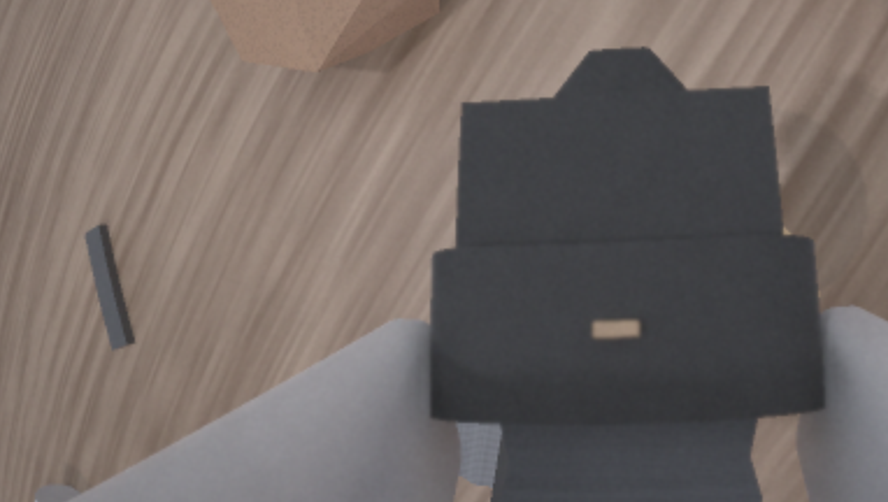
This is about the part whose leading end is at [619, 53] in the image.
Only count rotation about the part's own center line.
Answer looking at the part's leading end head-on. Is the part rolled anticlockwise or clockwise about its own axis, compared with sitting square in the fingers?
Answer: Clockwise

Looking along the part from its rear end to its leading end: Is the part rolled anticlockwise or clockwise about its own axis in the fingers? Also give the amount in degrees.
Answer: 4° anticlockwise
